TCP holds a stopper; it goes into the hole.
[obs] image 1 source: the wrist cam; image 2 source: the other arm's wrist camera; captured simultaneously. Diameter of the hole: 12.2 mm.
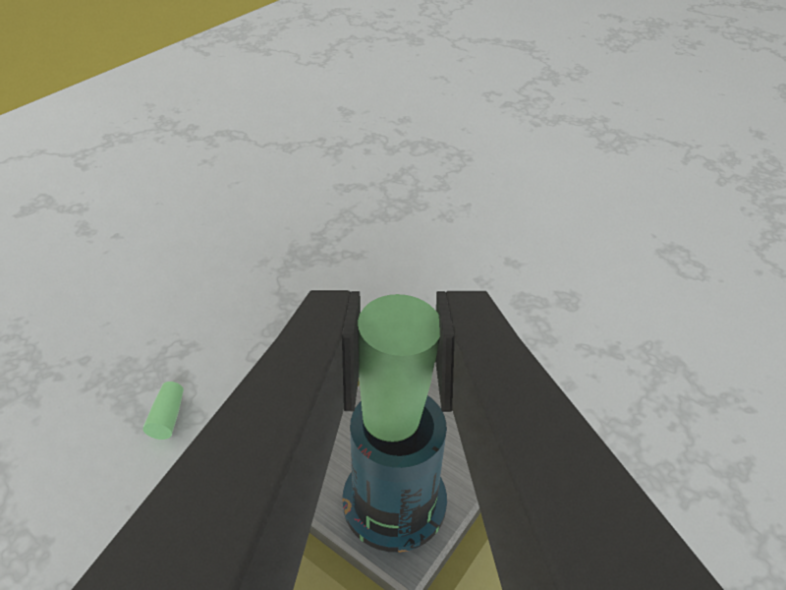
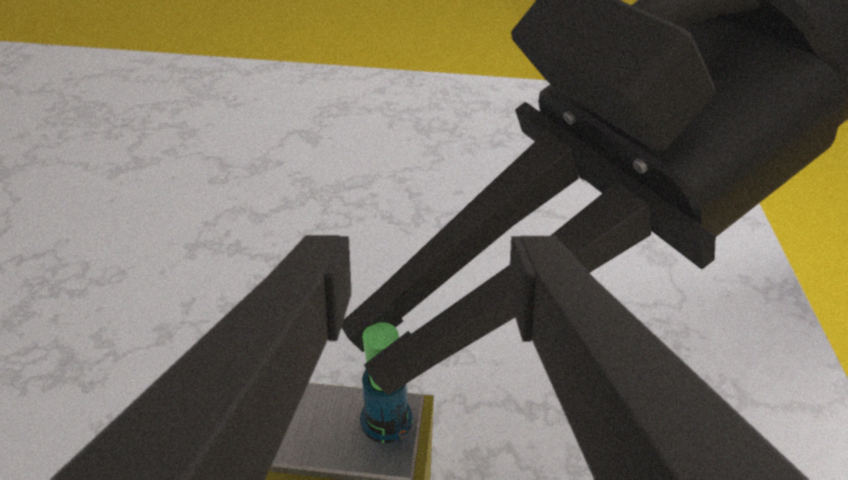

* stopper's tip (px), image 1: (391, 417)
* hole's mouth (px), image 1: (398, 424)
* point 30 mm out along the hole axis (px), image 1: (404, 299)
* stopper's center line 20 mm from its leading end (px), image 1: (398, 338)
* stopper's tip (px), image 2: (383, 379)
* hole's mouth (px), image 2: (384, 378)
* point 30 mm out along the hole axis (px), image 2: (381, 322)
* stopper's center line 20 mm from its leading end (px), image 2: (381, 342)
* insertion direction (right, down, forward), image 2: [-0.01, 0.77, 0.64]
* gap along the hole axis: 0.001 m
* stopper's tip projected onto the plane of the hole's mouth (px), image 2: (384, 381)
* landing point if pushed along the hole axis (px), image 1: (391, 420)
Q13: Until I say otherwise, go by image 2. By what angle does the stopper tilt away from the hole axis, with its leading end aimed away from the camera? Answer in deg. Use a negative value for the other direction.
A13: -1.8
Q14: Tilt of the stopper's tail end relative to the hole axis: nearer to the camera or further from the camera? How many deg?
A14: further, 1.8 degrees
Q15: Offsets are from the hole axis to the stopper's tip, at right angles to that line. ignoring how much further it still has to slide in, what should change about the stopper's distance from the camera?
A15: make it farther
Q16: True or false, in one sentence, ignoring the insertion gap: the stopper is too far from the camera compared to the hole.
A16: False, it is not too far from the camera.
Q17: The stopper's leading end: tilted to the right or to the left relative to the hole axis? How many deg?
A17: right, 0.9 degrees
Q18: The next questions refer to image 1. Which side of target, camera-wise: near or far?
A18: Far.
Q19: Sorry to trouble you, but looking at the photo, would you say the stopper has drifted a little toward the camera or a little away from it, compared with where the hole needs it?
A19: away
